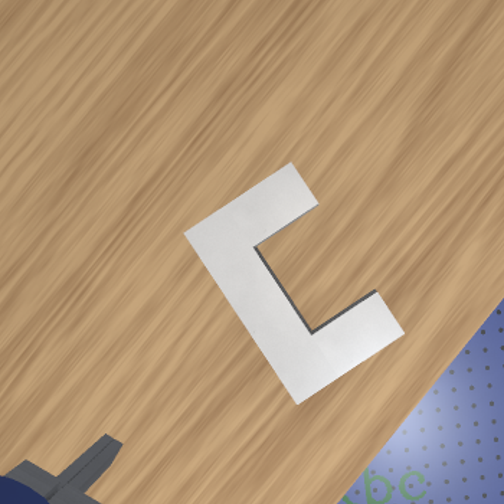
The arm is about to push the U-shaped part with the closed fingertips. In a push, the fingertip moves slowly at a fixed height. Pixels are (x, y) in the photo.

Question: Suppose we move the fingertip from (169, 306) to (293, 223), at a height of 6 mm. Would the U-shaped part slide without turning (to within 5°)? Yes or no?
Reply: No
